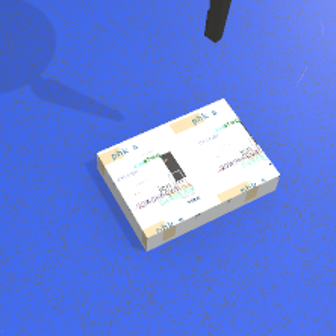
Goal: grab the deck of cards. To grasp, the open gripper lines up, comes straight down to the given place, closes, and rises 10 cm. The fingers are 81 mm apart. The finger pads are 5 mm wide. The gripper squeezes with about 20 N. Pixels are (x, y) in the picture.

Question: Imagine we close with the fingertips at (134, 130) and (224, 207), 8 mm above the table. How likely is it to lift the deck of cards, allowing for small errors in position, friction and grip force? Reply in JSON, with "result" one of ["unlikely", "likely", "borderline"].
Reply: {"result": "unlikely"}
